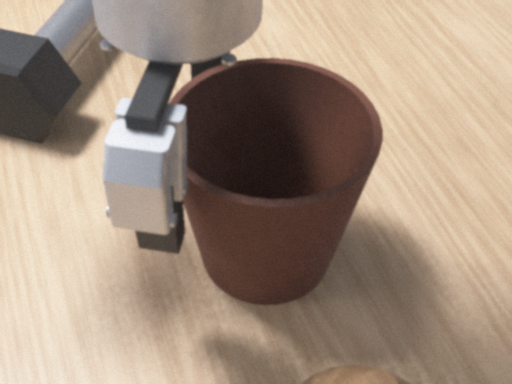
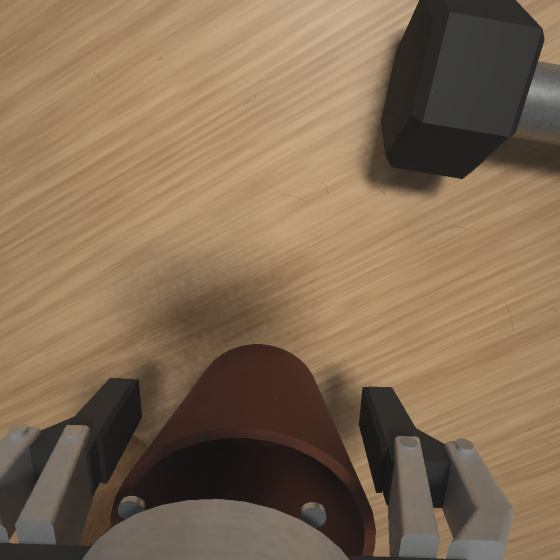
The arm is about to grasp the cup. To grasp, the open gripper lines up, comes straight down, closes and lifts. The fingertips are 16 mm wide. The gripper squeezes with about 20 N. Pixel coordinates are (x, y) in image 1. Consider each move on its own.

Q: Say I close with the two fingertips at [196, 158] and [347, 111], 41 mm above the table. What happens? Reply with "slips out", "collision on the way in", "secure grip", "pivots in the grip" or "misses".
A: collision on the way in

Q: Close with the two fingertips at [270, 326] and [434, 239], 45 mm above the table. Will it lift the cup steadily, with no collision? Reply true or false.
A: false
